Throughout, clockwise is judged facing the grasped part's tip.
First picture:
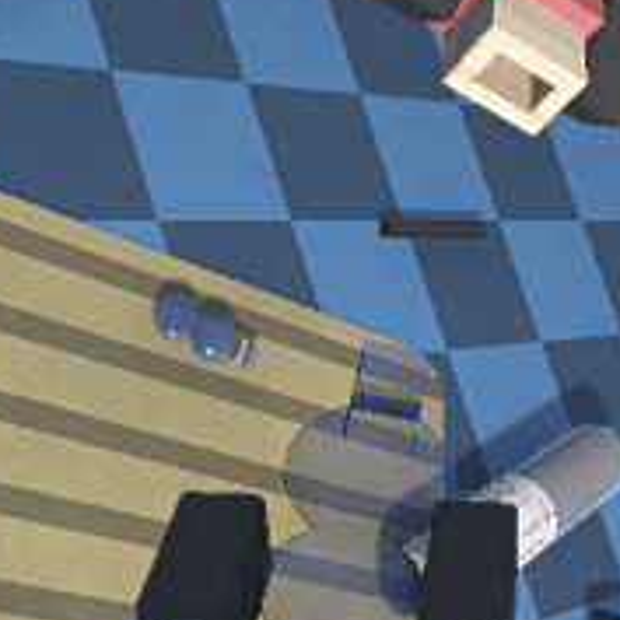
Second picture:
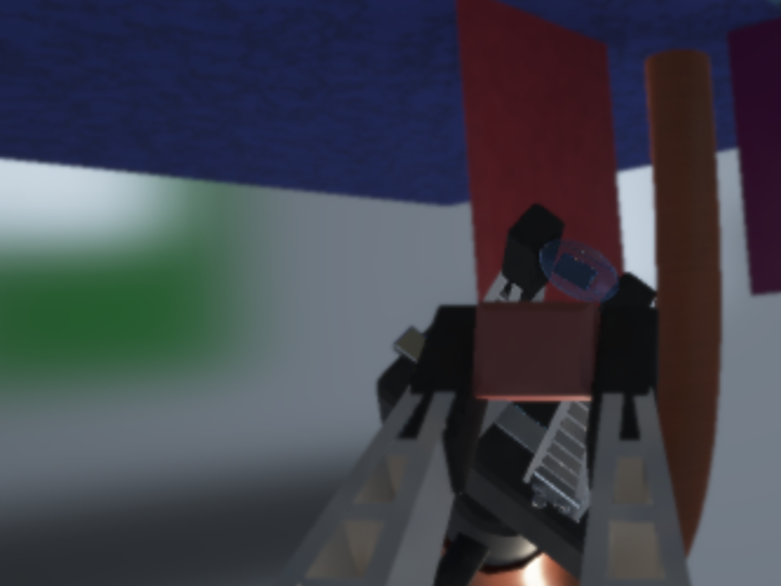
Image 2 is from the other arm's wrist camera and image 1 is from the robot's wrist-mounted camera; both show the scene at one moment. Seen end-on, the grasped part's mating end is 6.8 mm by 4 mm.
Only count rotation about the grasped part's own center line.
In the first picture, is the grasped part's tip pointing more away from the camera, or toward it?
away
